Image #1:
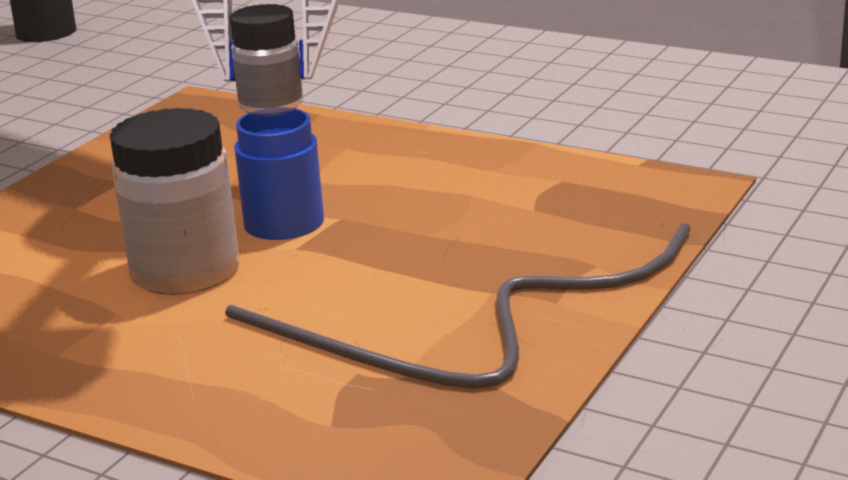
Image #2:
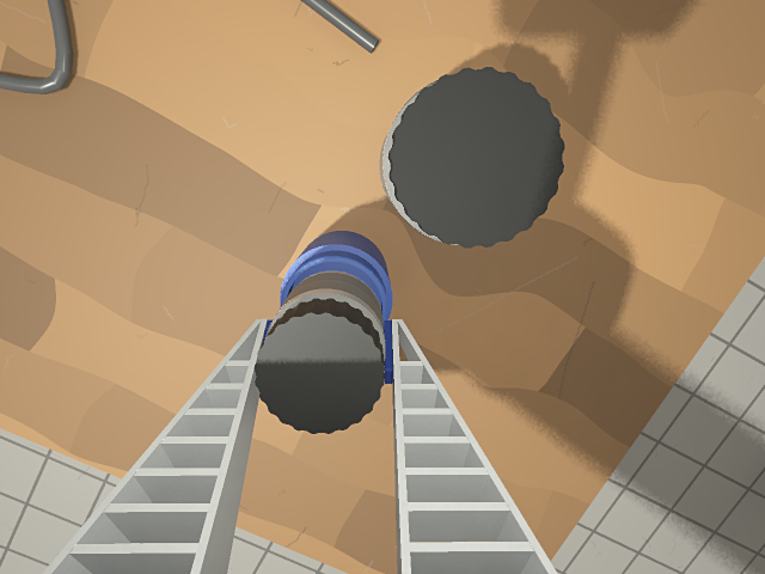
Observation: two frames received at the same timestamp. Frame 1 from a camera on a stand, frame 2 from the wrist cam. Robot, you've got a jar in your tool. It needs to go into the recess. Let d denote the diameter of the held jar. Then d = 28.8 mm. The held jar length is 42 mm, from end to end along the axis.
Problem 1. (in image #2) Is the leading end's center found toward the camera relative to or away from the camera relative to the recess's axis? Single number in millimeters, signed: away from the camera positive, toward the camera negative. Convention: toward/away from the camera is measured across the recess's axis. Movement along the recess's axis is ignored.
0
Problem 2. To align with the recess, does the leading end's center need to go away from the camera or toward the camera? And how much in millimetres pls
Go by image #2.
0 mm
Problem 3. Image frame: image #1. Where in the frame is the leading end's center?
(271, 105)
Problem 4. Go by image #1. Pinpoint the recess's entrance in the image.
(273, 120)
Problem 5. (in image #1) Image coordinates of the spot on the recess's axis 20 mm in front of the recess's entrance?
(268, 78)
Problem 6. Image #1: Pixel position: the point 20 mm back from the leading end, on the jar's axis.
(266, 63)
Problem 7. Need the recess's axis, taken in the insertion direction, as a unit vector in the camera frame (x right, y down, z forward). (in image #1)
[0.05, 0.89, 0.46]
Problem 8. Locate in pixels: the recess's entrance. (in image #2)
(334, 309)
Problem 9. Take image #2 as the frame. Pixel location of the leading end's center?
(333, 317)
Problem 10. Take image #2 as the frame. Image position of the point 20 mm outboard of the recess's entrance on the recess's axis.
(329, 329)
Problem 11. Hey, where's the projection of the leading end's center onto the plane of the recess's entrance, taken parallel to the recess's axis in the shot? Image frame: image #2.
(334, 310)
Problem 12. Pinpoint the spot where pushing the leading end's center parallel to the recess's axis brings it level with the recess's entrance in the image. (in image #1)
(272, 120)
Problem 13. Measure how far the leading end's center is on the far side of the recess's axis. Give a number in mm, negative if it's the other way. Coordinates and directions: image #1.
1
